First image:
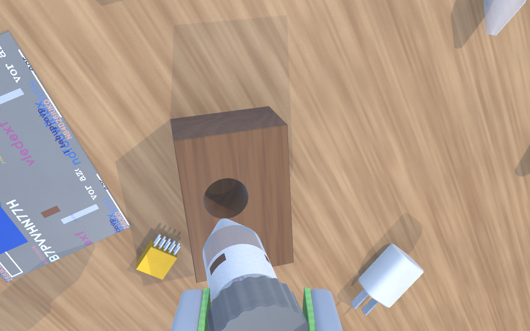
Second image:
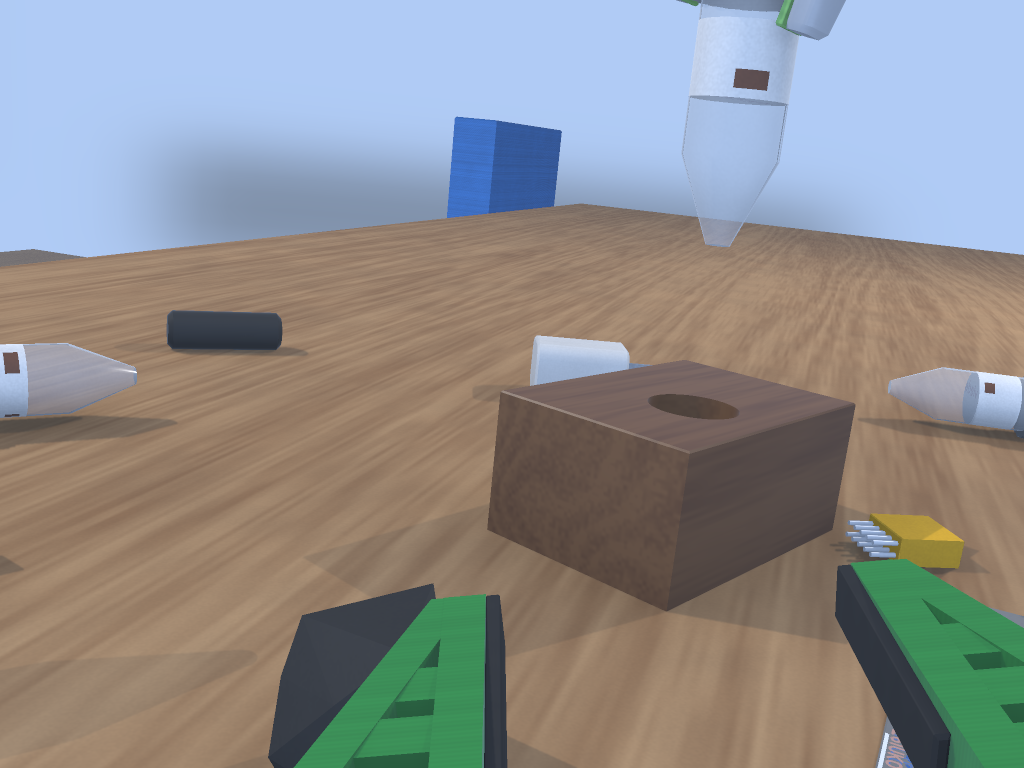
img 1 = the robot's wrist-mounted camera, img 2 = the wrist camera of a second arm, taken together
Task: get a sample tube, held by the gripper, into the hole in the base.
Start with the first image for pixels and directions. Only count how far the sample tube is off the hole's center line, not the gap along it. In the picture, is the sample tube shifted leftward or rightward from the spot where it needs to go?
It's shifted leftward.
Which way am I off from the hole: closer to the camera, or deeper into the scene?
Closer to the camera.
